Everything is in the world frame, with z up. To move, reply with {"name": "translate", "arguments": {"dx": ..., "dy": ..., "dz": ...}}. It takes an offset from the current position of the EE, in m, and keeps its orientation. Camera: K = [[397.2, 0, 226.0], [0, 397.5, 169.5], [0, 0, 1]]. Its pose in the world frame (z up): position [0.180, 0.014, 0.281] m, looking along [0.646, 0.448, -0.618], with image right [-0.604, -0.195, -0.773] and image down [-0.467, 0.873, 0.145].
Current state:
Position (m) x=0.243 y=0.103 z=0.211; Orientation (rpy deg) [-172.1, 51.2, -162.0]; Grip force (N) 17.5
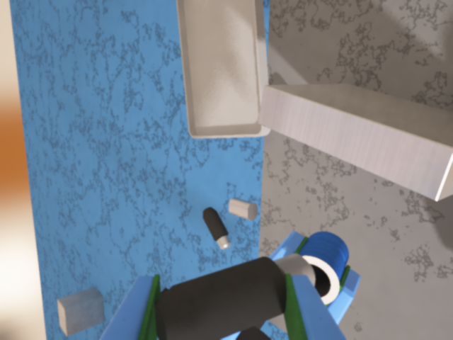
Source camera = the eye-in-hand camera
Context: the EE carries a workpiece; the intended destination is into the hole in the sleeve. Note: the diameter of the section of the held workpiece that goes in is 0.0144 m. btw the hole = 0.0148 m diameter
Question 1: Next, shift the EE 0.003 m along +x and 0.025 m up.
{"name": "translate", "arguments": {"dx": 0.003, "dy": 0.000, "dz": 0.025}}

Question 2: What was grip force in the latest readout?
17.5 N

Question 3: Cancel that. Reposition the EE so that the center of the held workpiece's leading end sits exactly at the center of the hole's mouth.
{"name": "translate", "arguments": {"dx": 0.002, "dy": 0.010, "dz": -0.011}}
